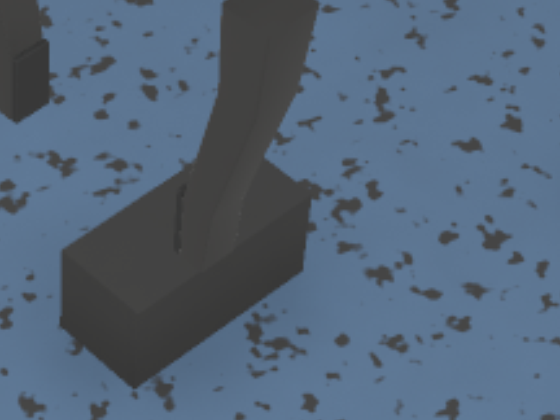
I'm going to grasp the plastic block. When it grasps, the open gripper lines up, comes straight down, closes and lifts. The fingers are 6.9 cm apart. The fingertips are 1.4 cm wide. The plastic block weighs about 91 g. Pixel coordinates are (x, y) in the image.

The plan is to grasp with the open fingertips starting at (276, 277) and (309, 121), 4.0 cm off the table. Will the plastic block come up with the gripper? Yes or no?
No
